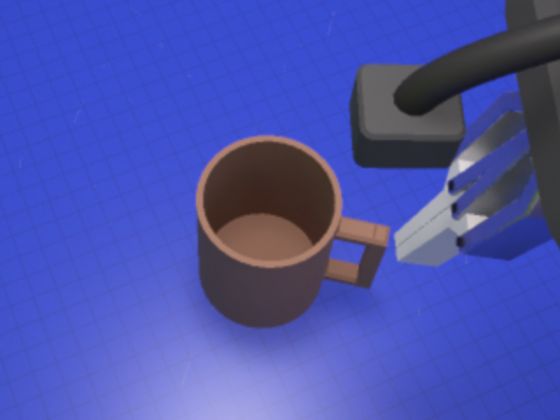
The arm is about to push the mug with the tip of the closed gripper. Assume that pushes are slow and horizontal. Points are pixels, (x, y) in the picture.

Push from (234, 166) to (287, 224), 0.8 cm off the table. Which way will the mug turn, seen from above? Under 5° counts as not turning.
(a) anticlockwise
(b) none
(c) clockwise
c
